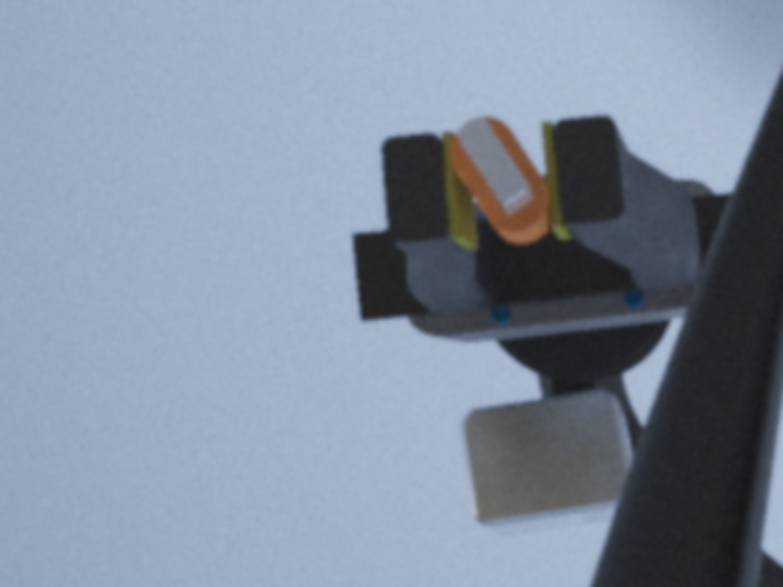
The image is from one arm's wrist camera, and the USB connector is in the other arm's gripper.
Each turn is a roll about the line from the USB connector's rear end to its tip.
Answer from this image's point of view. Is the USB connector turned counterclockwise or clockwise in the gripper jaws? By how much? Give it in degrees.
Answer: counterclockwise, 29°

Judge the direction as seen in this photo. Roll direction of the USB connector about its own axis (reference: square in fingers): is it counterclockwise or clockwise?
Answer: counterclockwise
